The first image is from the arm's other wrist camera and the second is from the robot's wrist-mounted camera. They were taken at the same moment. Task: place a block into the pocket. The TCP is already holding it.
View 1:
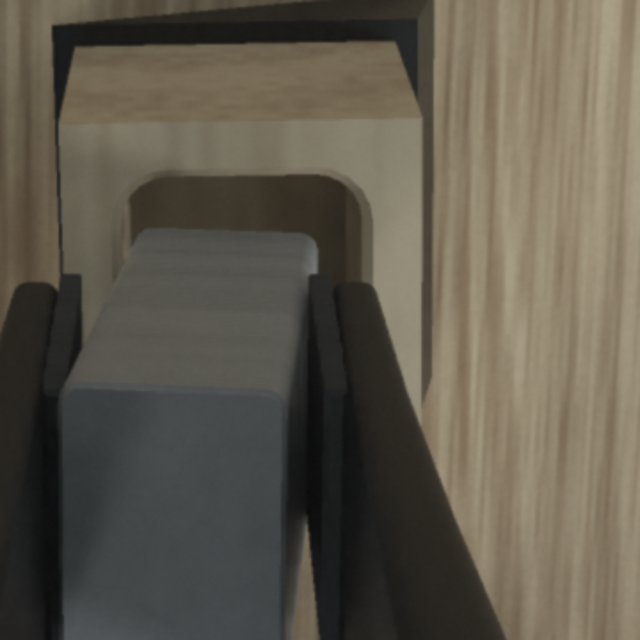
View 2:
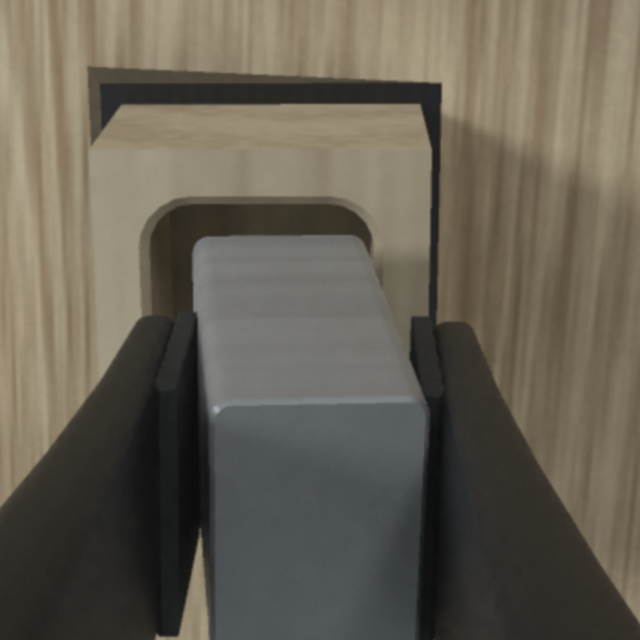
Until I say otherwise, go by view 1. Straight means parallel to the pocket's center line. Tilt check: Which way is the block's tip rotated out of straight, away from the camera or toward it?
The tip is rotated 4° away from the camera.

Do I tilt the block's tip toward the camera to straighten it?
Yes.

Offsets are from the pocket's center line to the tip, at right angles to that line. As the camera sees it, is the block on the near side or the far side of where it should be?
the far side

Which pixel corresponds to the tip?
(225,357)

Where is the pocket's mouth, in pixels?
(243,331)

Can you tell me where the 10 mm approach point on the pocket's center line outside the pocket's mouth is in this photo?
(246,385)

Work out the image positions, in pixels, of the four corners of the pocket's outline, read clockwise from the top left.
(120,180), (362,176), (362,476), (128,480)

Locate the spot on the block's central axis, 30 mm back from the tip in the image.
(178,522)

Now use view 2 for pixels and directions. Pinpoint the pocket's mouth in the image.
(262,352)

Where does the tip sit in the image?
(278,353)

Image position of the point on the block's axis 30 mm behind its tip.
(312,519)

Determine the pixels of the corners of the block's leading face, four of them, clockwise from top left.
(192,235), (365,233), (358,463), (194,466)

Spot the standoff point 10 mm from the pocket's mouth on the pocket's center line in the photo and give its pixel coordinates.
(256,390)

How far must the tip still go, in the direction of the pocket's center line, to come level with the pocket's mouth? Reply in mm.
2.9 mm

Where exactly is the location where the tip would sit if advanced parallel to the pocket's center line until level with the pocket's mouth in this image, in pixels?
(279,342)

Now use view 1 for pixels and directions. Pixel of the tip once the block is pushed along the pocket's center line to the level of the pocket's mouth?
(224,342)
